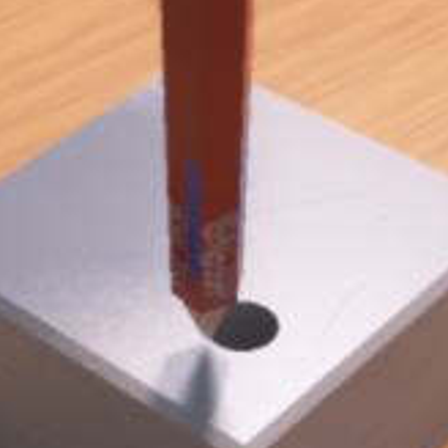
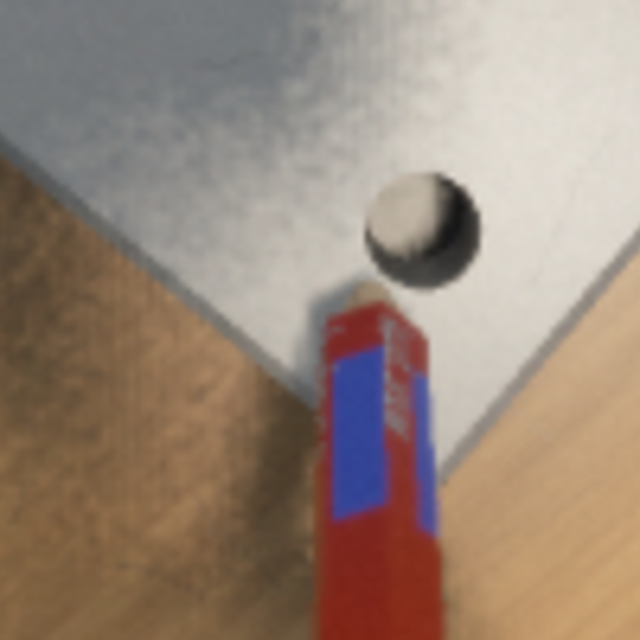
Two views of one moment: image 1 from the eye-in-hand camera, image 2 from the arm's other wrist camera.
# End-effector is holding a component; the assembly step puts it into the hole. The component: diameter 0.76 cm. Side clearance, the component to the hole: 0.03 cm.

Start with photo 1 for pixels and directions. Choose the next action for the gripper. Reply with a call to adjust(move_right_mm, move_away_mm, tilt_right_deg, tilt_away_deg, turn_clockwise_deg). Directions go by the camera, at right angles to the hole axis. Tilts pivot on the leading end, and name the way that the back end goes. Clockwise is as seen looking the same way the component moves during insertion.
adjust(3.7, 3.0, 0, 20, 0)
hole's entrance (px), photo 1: (241, 325)
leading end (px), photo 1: (206, 336)
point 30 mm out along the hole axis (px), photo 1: (246, 87)
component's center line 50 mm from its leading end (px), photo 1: (207, 36)
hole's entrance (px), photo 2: (423, 231)
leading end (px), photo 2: (370, 276)
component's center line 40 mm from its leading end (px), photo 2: (376, 583)
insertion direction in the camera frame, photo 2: [-0.01, -0.24, 0.97]
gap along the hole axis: 1.1 mm
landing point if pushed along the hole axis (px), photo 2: (370, 275)
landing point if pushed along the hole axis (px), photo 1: (206, 344)

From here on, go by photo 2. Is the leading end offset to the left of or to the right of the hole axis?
left

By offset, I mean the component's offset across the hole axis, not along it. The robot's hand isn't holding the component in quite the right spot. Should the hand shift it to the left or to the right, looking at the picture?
It should shift it to the right.
